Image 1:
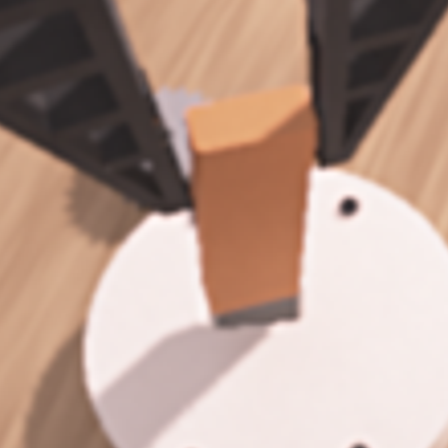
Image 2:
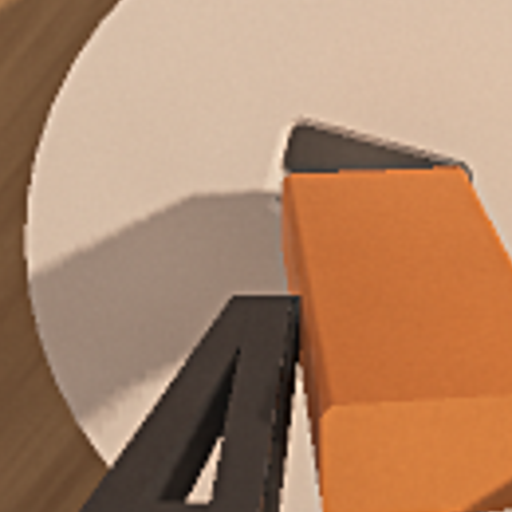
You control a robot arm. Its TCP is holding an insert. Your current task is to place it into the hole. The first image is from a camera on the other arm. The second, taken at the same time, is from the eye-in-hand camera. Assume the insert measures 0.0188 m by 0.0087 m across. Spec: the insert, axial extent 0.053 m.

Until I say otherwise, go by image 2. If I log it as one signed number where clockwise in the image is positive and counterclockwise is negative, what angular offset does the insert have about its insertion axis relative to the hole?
-16°

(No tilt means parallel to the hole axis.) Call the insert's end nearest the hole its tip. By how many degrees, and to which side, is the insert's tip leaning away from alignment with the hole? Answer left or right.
8 degrees, left

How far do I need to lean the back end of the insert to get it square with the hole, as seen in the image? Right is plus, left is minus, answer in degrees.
-8°

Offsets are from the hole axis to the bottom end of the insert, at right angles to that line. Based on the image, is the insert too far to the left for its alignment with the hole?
No

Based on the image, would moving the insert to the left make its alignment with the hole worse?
No

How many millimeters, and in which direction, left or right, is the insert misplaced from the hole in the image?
1 mm, right
